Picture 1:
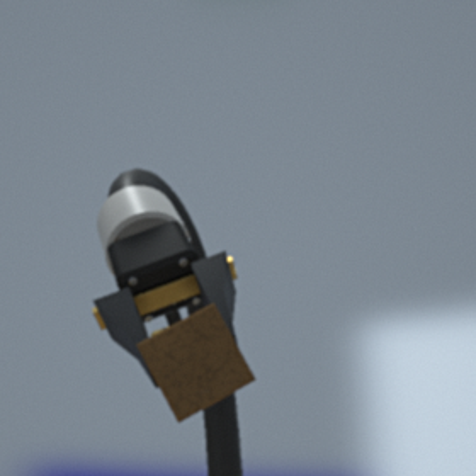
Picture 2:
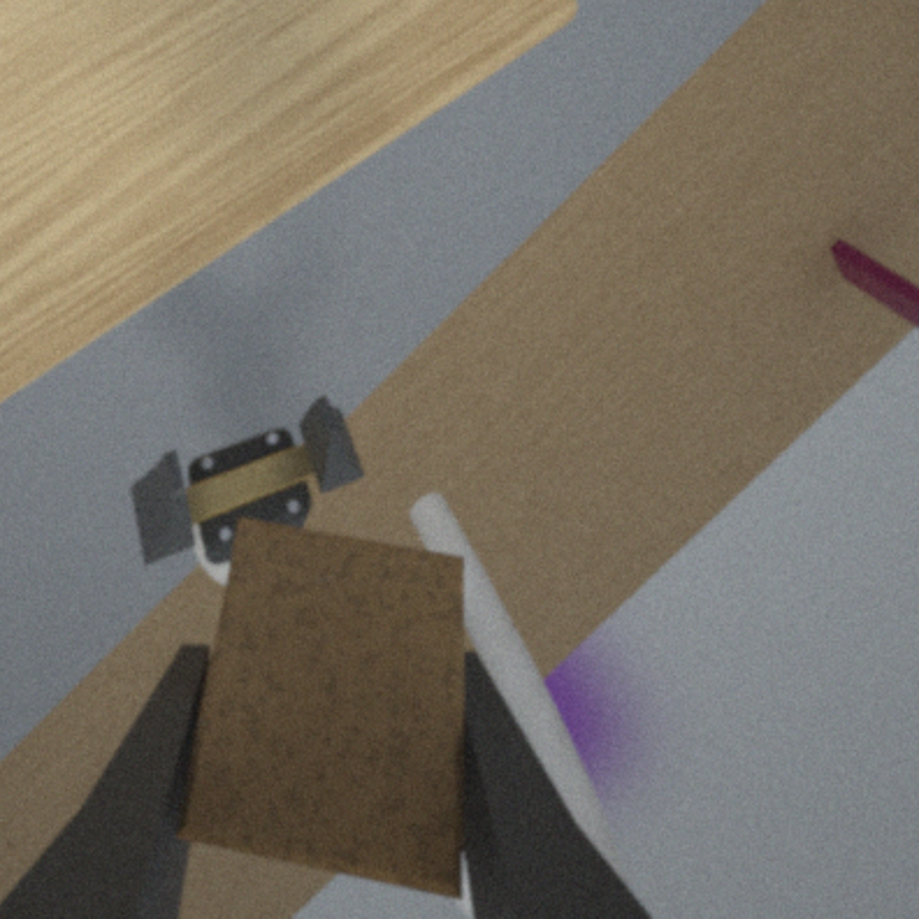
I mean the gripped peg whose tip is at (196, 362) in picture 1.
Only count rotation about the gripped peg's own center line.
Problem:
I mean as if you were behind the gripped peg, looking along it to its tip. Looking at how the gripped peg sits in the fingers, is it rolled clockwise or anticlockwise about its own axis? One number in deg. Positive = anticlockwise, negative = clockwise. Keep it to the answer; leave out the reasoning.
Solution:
-7
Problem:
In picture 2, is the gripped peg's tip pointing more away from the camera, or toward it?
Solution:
away
